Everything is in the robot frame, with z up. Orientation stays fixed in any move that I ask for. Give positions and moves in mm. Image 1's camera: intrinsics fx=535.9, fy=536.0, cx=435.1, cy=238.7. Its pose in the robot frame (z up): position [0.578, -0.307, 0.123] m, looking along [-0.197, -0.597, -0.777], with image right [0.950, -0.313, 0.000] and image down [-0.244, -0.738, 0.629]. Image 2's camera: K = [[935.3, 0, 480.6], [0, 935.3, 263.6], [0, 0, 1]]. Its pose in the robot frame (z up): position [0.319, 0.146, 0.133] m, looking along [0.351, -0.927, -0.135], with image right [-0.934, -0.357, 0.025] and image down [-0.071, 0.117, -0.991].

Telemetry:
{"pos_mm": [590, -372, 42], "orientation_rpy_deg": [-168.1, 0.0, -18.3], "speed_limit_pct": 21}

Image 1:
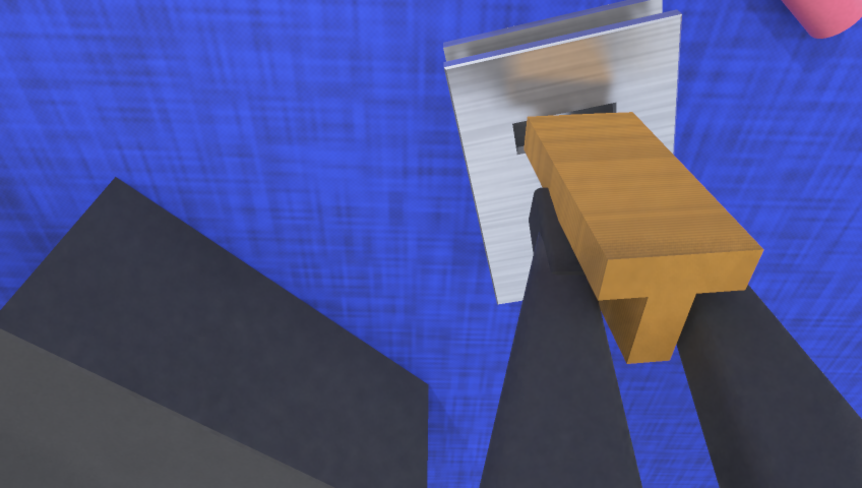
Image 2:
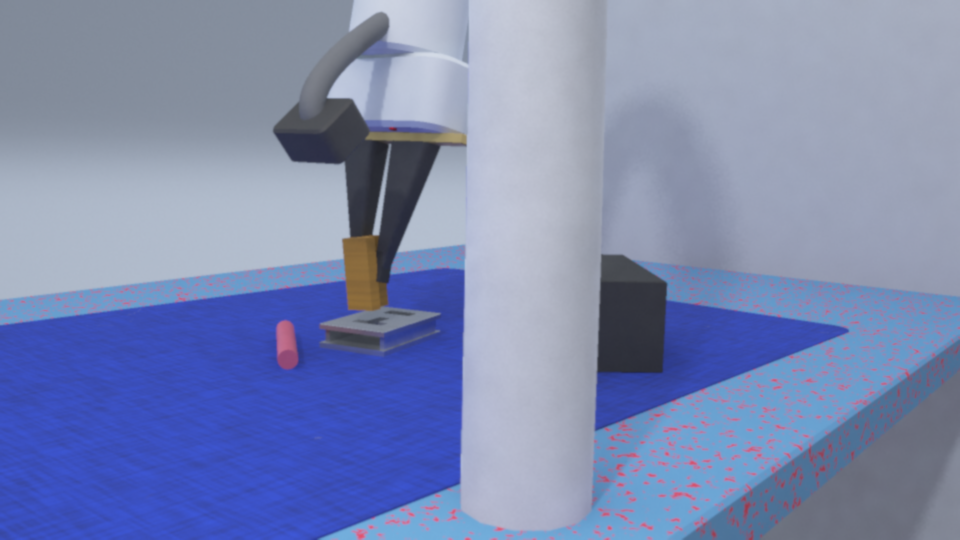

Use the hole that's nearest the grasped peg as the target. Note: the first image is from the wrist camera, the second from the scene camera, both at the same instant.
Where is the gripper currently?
[590, -372, 42]

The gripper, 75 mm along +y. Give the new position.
[590, -297, 42]
